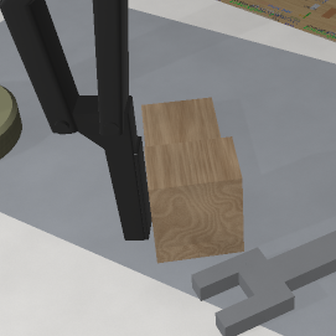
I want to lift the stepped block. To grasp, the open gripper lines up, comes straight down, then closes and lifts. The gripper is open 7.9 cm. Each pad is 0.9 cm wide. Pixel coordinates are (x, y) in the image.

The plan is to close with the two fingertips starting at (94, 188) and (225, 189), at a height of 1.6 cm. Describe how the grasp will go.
A finger hits the stepped block on the way in.
